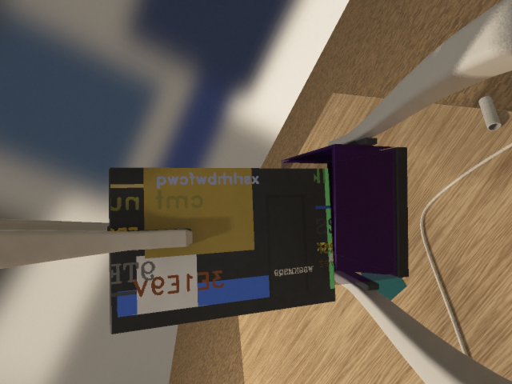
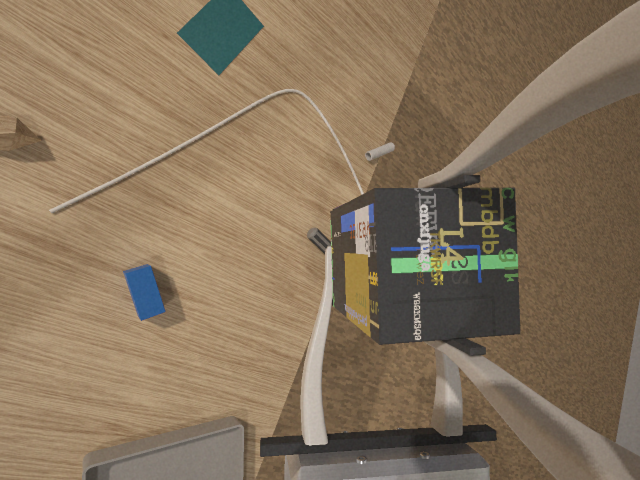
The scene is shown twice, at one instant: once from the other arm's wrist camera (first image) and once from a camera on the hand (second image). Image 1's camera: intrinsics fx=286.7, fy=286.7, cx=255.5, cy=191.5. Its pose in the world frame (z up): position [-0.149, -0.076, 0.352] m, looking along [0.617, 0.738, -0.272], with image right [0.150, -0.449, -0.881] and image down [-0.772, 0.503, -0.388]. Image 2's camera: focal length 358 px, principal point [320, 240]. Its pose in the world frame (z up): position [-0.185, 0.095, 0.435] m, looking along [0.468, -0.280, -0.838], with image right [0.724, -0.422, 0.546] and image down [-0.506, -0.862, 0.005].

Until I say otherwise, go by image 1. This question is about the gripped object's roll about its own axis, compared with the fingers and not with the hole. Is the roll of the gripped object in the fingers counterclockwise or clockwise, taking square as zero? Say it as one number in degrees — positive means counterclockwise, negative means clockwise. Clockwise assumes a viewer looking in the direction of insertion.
0
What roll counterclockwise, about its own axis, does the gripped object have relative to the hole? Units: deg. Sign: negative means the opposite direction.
3
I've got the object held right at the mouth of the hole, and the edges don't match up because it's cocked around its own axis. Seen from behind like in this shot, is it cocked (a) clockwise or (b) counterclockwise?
b
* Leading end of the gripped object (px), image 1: [303, 230]
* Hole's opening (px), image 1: [302, 210]
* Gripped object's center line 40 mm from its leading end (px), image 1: [216, 235]
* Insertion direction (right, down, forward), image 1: [0.96, -0.01, 0.29]
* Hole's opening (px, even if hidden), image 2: [392, 254]
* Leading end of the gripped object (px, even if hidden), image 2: [376, 257]
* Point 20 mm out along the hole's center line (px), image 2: [407, 255]
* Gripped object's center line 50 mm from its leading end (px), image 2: [416, 260]
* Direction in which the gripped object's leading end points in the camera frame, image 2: [-0.16, 0.02, 0.99]
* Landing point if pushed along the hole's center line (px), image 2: [376, 257]
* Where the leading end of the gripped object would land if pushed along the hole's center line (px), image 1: [304, 230]
